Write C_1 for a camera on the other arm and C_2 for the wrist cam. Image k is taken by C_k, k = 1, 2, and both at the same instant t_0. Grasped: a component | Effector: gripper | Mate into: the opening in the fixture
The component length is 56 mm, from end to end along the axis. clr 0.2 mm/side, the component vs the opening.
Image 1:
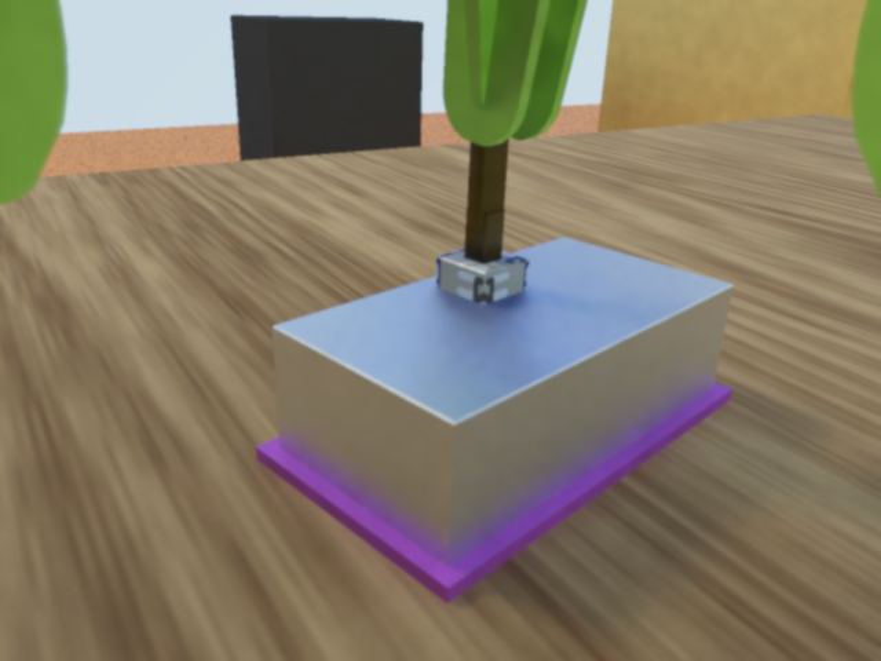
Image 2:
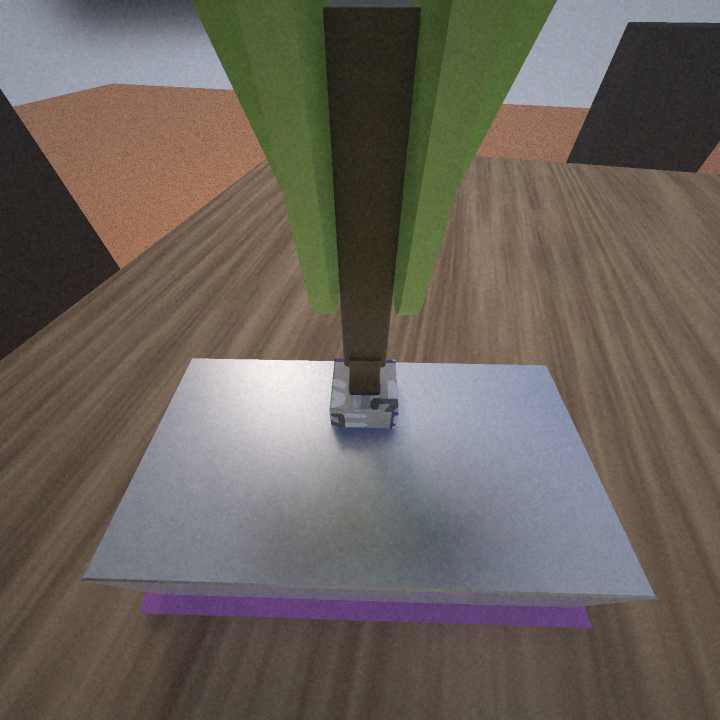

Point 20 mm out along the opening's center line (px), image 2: (365, 315)
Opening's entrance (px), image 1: (482, 257)
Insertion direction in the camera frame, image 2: [0.00, 0.65, 0.76]
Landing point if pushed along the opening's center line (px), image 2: (364, 382)

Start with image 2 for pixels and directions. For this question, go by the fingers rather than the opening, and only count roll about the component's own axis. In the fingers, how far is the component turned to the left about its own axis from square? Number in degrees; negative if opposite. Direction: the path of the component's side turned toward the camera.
0
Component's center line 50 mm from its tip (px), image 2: (370, 94)
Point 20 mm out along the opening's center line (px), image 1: (488, 168)
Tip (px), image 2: (364, 381)
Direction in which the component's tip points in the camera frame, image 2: [0.00, 0.65, 0.76]
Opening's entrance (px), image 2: (364, 382)
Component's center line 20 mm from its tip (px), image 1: (488, 166)
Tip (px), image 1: (482, 255)
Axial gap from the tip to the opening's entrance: 0.4 mm
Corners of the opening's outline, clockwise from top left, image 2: (350, 370), (379, 370), (379, 395), (348, 394)
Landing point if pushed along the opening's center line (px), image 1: (482, 257)
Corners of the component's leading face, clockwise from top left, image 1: (463, 255), (481, 249), (502, 256), (484, 262)

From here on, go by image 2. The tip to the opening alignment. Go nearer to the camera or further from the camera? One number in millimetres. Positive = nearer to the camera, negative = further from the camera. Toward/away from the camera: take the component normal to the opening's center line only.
0.0
